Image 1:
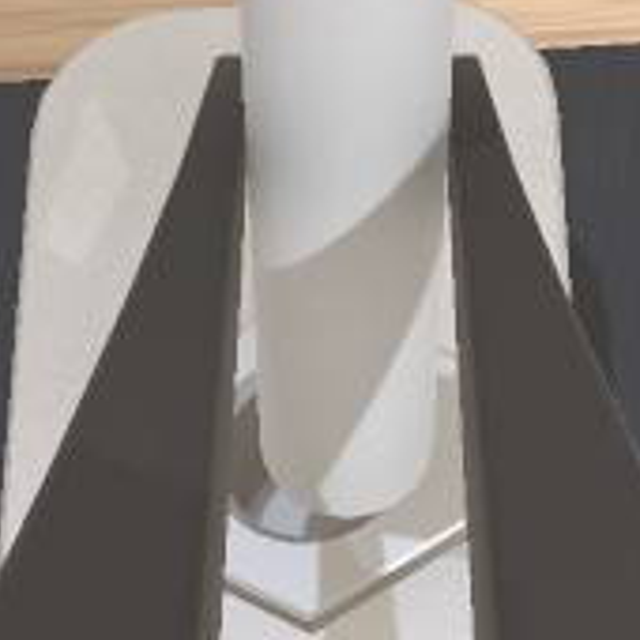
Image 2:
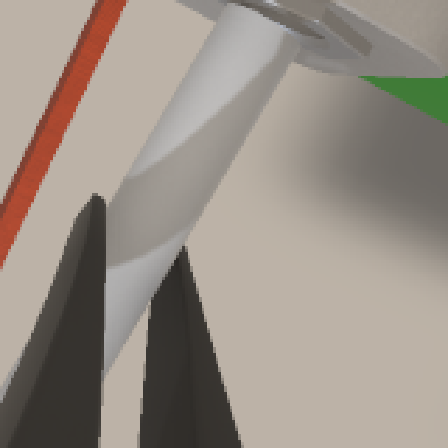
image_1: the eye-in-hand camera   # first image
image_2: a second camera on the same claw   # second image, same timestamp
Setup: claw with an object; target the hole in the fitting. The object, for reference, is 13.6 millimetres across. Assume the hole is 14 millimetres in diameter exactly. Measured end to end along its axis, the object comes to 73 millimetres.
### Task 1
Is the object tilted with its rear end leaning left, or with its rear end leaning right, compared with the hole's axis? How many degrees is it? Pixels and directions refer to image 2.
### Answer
left, 5°
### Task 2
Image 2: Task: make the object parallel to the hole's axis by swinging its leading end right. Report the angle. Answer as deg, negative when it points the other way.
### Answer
-5
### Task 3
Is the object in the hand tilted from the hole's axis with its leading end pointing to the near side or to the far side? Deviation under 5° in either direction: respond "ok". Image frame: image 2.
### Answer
ok
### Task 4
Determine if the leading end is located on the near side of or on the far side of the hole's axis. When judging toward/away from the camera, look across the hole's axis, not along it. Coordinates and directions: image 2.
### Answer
near side
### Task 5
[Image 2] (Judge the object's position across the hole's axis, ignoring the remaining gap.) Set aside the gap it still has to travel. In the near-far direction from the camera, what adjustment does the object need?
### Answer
Move it farther from the camera.
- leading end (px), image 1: x=347, y=436
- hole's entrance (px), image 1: x=308, y=445
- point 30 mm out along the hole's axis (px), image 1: x=265, y=246
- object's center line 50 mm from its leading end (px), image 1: x=347, y=65
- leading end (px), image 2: x=263, y=26
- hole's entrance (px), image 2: x=284, y=25
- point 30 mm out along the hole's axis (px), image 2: x=203, y=195
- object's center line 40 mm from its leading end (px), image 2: x=135, y=242
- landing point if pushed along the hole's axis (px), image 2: x=268, y=16
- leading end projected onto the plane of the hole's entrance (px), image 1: x=349, y=446
